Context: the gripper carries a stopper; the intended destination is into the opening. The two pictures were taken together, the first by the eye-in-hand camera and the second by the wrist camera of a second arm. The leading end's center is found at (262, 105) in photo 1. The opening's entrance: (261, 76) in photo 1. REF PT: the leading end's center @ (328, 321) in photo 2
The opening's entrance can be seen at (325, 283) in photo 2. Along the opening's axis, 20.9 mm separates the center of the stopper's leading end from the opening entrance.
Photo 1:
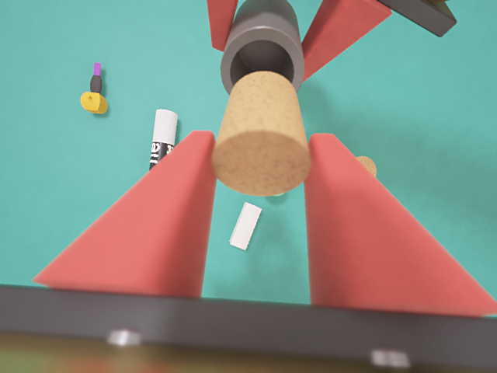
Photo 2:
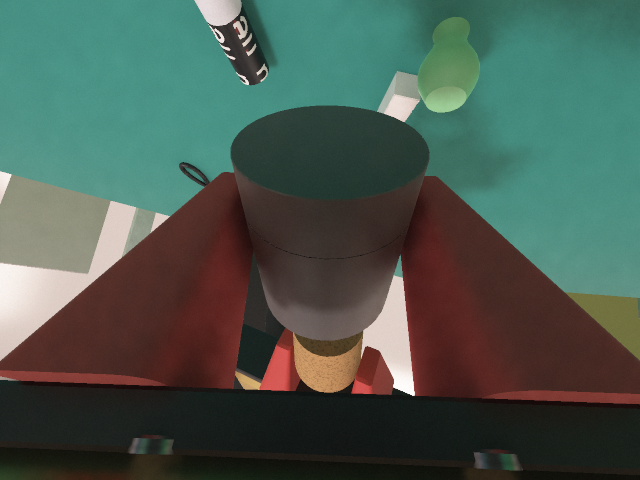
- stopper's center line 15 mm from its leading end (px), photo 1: (261, 133)
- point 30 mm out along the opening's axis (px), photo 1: (257, 122)
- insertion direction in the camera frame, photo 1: [0.08, -0.81, 0.58]
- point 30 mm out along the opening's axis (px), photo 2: (324, 331)
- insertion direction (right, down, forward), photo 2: [0.00, -0.70, -0.71]
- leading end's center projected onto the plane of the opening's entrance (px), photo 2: (329, 284)
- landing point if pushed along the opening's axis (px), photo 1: (264, 75)

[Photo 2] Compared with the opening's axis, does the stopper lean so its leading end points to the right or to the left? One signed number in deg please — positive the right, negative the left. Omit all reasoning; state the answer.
-1

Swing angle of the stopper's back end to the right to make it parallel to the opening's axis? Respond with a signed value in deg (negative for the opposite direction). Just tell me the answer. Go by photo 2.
-1

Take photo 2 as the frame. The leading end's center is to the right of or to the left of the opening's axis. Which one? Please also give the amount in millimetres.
1.2 mm right

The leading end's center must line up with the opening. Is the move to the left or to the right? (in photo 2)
left
